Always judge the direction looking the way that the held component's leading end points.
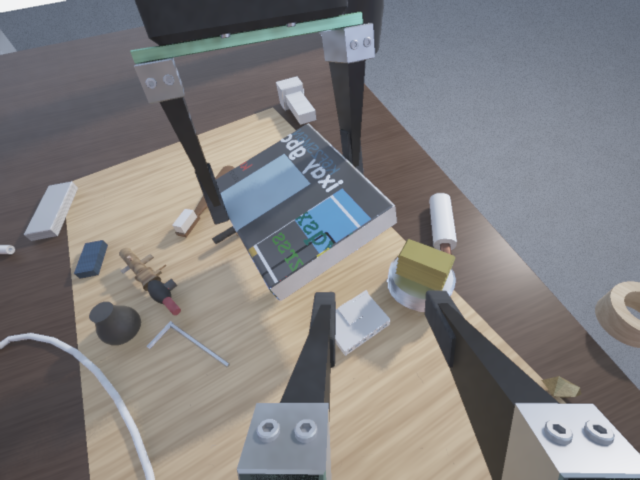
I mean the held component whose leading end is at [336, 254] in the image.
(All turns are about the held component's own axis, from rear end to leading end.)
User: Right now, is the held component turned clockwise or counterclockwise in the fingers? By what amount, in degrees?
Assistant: 14 deg clockwise
